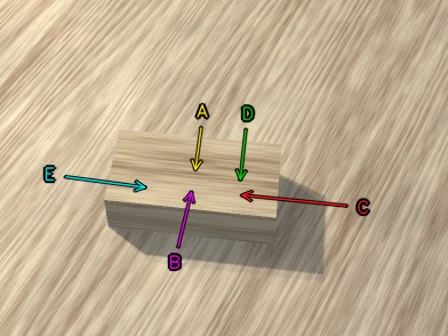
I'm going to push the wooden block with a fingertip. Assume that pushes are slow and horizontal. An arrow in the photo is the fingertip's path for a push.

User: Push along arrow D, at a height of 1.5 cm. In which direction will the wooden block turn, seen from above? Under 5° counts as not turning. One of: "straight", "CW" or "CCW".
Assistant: CW
